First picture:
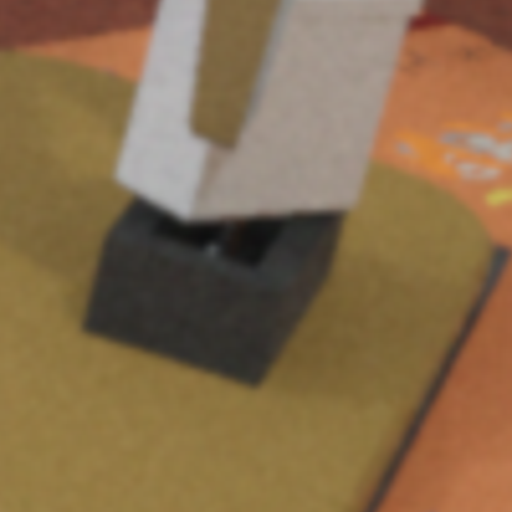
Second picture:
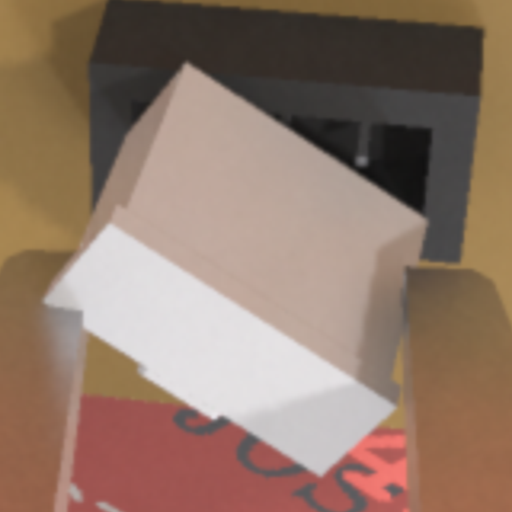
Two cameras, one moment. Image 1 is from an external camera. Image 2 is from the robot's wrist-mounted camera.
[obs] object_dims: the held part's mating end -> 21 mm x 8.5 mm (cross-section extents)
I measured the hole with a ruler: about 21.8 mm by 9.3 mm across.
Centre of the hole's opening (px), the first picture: [233, 208]
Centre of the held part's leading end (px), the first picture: [236, 196]
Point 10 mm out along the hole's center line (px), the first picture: [262, 99]
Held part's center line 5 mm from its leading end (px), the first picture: [251, 140]
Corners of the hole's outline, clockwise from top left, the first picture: [211, 150], [313, 184], [256, 269], [149, 234]
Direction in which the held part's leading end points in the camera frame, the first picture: [-0.27, 0.89, 0.37]
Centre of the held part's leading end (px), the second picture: [276, 175]
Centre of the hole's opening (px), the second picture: [277, 165]
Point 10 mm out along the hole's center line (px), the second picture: [262, 252]
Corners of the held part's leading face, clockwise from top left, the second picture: [187, 60], [428, 218], [361, 284], [127, 133]
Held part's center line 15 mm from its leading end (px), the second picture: [232, 308]
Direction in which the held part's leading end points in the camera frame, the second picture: [0.27, -0.60, 0.75]
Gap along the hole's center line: 1.1 mm
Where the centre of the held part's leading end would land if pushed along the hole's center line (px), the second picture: [278, 165]
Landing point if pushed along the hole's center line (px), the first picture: [233, 208]

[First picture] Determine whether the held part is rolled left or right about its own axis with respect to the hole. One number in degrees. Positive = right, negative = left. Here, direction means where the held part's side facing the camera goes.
-31

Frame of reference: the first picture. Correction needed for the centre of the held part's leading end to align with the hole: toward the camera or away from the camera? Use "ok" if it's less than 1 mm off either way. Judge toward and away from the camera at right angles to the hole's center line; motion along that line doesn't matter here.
ok

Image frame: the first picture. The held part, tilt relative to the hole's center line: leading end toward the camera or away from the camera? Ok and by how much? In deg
Toward, 5°

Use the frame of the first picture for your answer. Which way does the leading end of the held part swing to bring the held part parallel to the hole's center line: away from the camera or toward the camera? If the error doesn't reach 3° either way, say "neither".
Away

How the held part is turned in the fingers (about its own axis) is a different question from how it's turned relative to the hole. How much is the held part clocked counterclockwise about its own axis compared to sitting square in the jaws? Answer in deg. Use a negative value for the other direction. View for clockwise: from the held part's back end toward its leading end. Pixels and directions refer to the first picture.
-31

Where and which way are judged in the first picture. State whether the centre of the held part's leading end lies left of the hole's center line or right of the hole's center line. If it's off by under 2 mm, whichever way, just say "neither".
neither

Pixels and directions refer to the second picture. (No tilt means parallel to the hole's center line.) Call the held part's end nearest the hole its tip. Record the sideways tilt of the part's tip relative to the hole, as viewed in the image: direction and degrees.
Right, 5°

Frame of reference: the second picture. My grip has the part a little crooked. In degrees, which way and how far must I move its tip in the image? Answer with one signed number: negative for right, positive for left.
5°
